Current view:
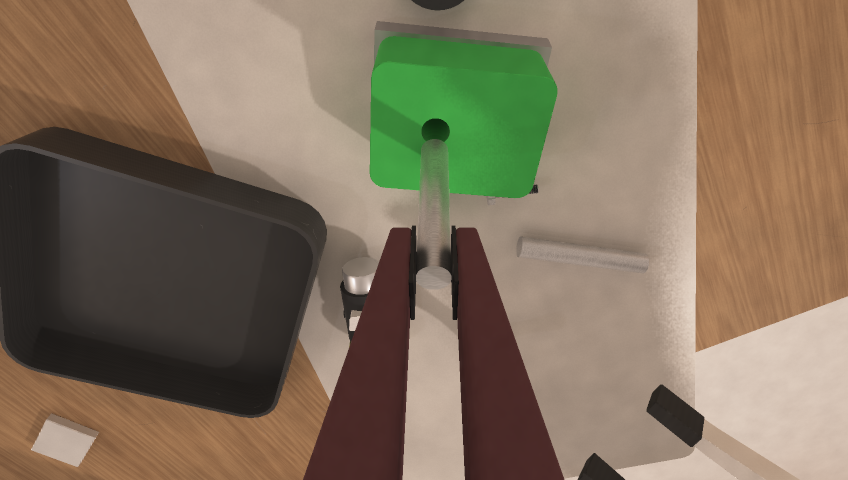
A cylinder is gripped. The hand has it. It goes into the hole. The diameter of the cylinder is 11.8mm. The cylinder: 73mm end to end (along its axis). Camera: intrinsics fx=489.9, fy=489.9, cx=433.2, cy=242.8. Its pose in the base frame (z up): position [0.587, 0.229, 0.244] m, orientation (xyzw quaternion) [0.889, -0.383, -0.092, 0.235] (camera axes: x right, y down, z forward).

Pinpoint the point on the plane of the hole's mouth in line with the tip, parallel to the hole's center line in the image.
(434, 149)
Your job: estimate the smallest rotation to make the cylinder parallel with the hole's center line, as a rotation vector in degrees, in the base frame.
[-4, 4, 0]
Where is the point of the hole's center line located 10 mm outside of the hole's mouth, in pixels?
(435, 142)
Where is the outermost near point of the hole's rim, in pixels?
(435, 118)
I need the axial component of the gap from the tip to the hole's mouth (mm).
1.5 mm
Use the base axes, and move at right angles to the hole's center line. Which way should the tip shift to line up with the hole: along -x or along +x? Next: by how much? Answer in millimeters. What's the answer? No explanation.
+x, 6.1 mm
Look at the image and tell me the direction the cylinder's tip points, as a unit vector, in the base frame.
[0.21, 0.17, -0.96]
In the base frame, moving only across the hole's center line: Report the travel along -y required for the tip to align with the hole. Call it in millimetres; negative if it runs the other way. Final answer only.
-5.3
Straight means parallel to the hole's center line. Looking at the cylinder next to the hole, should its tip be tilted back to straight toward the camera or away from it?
Its tip should be tilted back away from the camera.
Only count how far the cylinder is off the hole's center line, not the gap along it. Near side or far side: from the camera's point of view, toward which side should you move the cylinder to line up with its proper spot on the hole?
Near side
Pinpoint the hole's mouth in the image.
(435, 131)
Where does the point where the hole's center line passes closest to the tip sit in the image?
(435, 133)
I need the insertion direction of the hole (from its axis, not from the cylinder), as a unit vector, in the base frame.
[0.14, 0.11, -0.98]
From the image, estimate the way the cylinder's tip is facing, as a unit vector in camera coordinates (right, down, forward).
[0.01, -0.70, 0.71]
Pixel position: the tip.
(434, 150)
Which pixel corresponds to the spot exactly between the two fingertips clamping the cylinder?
(433, 244)
